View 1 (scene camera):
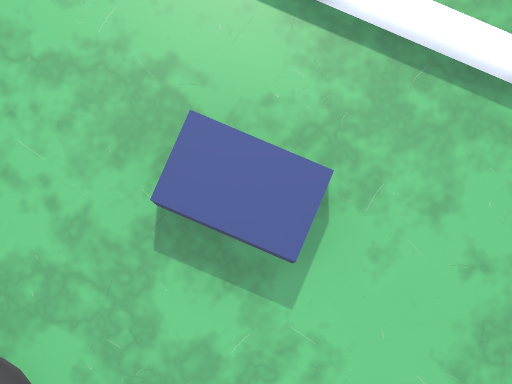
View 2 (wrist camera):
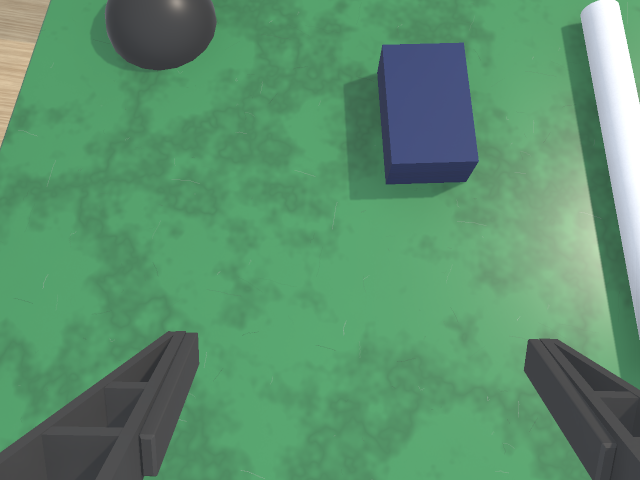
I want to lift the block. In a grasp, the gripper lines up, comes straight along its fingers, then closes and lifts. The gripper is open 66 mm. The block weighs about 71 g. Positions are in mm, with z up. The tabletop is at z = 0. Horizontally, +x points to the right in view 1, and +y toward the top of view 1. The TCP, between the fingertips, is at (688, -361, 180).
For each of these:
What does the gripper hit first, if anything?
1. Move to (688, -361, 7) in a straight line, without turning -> Nothing
